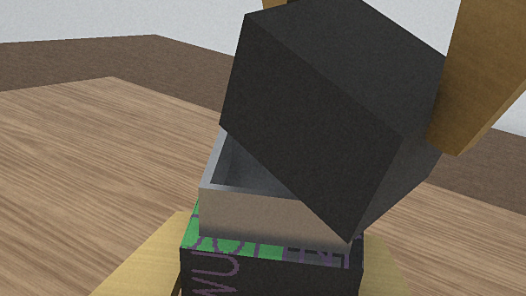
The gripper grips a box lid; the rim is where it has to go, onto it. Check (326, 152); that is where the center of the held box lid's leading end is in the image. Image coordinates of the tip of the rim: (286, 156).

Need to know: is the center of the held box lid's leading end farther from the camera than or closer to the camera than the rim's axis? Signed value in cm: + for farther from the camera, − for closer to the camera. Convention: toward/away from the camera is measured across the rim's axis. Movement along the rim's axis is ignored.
-0.33
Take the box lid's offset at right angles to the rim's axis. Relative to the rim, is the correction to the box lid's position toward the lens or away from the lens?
Away from the lens
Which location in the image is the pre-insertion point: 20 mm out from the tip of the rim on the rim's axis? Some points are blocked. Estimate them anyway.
(294, 90)
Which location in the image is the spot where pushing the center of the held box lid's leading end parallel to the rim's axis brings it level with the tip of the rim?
(323, 170)
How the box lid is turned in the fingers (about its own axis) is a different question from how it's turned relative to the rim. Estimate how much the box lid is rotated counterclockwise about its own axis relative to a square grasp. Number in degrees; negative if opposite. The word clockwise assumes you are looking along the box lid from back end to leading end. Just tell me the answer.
8
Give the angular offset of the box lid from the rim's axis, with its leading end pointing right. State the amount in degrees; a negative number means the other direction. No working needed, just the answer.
-10
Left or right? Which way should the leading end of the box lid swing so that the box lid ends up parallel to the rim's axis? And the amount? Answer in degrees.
Right, 10°
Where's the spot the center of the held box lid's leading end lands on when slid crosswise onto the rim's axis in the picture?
(288, 139)
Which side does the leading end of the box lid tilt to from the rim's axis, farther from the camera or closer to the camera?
Farther
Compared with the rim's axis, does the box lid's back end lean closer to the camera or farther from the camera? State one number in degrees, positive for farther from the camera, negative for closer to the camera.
-3
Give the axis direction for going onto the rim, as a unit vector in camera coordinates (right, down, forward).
[-0.13, 0.82, 0.56]
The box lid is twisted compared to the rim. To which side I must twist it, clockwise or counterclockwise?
Counterclockwise
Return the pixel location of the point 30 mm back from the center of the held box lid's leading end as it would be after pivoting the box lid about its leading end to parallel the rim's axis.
(344, 42)
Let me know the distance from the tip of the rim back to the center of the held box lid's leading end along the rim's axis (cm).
0.57 cm
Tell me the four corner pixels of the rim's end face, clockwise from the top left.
(225, 113), (359, 131), (359, 208), (198, 187)
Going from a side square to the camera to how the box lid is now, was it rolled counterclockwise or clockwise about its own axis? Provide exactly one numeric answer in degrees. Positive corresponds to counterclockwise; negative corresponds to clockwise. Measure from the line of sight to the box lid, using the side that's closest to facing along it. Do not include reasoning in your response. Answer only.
-26
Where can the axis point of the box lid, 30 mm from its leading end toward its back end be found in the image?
(368, 51)
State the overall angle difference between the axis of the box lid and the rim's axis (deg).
10°
